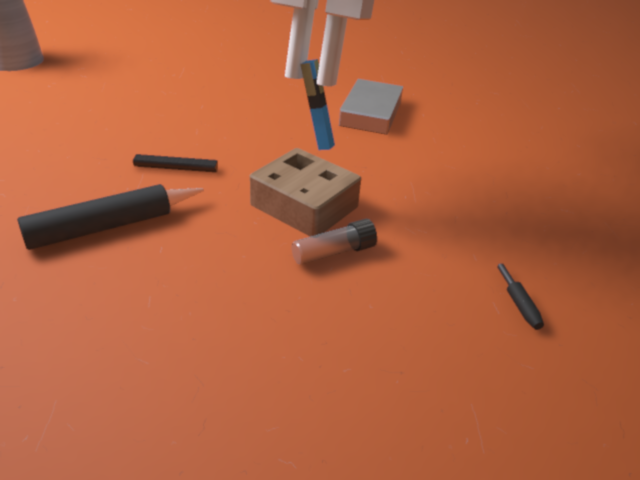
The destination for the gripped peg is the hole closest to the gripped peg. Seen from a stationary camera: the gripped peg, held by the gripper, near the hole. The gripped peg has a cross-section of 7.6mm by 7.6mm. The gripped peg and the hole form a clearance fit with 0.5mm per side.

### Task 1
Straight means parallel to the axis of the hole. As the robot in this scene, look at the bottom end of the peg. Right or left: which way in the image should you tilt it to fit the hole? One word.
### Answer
left
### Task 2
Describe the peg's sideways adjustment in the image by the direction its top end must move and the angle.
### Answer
Right, 15°
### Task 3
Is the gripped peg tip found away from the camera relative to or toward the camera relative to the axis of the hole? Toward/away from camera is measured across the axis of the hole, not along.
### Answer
Toward
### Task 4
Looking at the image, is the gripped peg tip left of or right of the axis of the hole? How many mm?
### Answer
Left, 2.0 mm
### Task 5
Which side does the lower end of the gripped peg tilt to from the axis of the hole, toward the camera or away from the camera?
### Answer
Toward
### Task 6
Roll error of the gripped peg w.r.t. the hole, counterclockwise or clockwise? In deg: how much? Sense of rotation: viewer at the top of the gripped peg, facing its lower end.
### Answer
Unclear from this view: probably between 10° clockwise and 25° counterclockwise. I'd look again from closer, or from another side.
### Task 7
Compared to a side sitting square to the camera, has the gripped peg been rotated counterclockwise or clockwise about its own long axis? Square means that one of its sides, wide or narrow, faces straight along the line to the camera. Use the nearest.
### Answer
Clockwise
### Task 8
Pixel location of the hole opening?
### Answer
[328, 175]
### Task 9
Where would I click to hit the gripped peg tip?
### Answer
[326, 147]
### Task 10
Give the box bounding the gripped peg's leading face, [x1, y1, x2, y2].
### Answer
[318, 145, 335, 150]
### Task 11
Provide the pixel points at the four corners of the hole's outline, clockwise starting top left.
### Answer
[318, 175], [326, 169], [338, 174], [329, 180]
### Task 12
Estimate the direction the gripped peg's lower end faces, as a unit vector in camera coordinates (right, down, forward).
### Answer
[0.20, 0.88, 0.44]
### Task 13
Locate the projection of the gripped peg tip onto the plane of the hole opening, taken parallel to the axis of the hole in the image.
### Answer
[324, 177]
